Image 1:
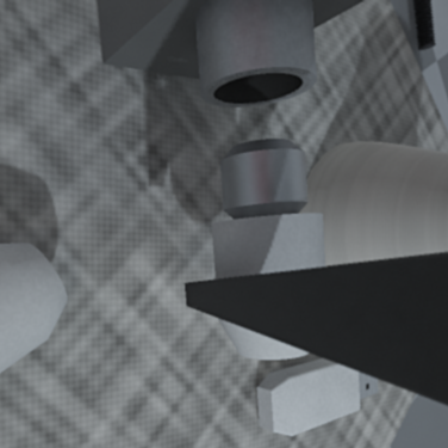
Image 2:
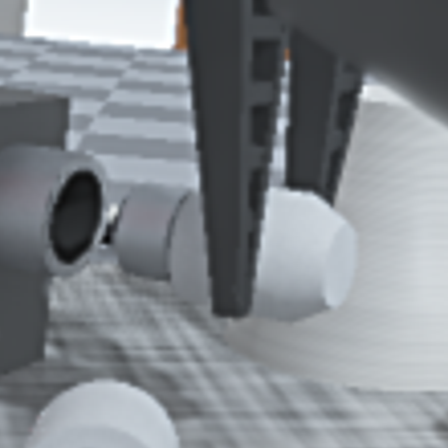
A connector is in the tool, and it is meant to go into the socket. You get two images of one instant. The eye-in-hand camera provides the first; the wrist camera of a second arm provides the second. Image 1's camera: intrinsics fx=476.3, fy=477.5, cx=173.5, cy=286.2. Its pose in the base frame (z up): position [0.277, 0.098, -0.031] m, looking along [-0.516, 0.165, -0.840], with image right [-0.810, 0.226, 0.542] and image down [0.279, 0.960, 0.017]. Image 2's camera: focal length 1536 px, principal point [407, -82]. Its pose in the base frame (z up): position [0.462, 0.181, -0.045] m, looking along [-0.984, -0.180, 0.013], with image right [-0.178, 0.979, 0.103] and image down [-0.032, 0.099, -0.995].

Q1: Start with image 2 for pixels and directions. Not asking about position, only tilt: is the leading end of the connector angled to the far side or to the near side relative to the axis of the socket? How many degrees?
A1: 0°
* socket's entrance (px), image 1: [257, 89]
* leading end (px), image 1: [261, 145]
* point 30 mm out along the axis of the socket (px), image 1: [267, 248]
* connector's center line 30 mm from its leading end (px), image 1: [271, 301]
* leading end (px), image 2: [129, 226]
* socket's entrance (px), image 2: [76, 216]
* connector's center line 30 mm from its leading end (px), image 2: [286, 255]
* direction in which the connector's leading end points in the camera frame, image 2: [-0.93, -0.09, 0.35]
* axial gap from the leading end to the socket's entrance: 10 mm
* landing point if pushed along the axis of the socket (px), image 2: [76, 216]
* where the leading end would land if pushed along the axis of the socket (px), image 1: [257, 89]
